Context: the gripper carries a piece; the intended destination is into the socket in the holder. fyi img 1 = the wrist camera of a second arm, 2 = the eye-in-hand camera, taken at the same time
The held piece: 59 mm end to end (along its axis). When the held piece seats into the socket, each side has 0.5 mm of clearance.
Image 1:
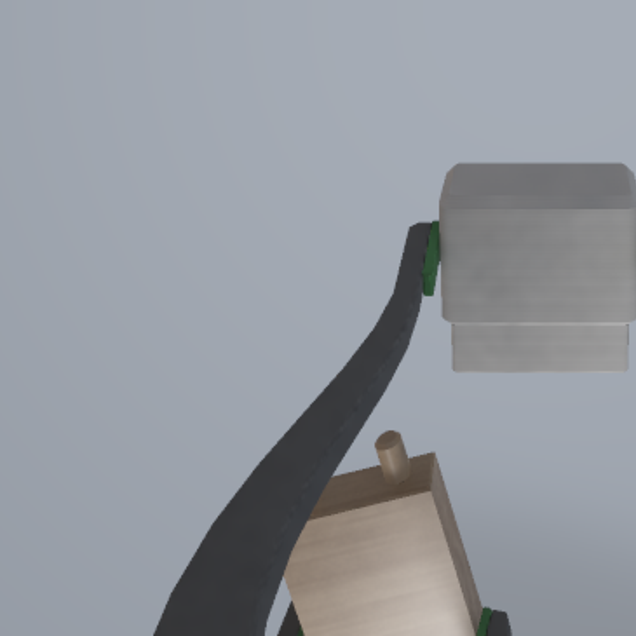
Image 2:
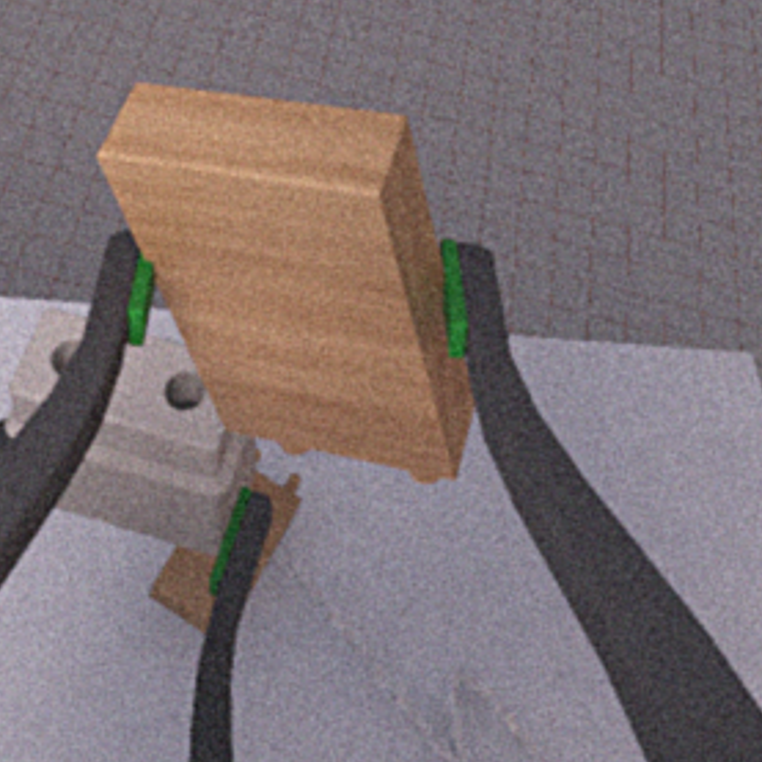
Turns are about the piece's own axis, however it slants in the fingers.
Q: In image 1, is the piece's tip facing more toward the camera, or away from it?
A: toward
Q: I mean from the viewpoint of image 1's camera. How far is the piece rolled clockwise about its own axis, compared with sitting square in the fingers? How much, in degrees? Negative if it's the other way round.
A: -17
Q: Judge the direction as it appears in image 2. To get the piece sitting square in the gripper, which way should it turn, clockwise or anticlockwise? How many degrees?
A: anticlockwise, 17 deg
